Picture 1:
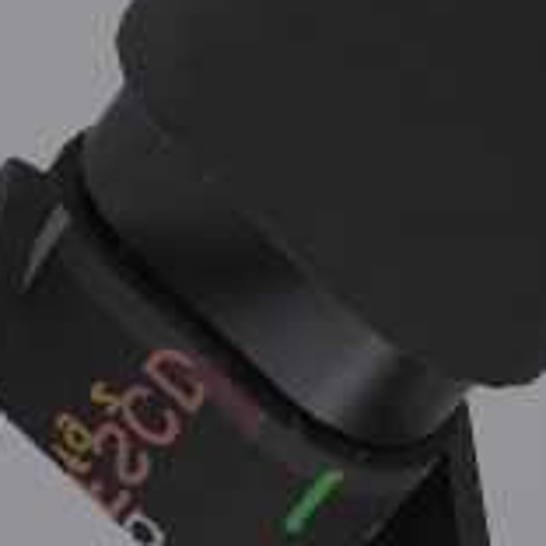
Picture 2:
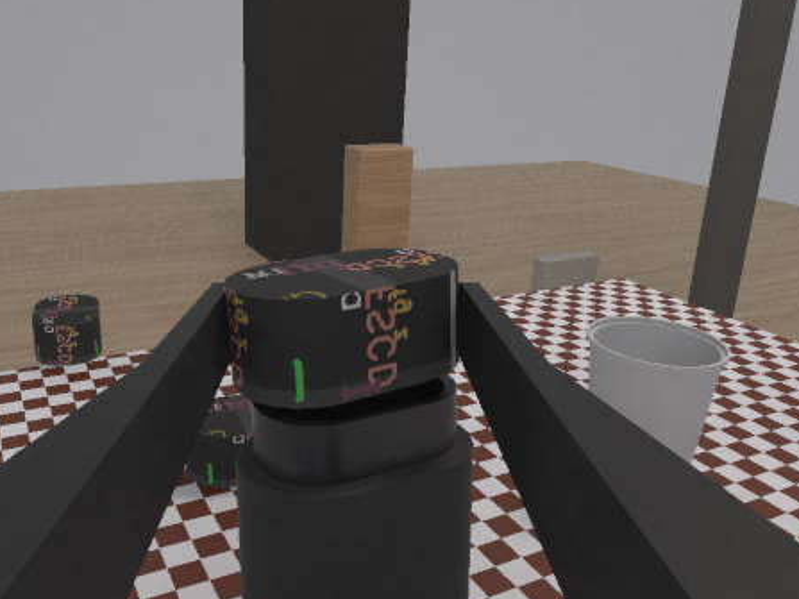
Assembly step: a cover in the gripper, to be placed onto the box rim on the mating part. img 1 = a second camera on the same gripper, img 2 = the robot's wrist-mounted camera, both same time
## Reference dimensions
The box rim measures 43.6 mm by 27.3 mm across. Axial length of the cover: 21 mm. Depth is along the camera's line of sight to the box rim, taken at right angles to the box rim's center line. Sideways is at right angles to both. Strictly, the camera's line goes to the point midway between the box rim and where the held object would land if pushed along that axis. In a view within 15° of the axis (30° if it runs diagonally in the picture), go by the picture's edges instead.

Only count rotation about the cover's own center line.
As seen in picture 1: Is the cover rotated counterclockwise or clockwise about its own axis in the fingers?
clockwise
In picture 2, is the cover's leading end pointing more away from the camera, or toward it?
away
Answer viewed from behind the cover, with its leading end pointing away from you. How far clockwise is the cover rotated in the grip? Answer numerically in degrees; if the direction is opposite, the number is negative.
-29
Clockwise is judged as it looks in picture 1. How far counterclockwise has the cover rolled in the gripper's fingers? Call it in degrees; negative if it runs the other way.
-29
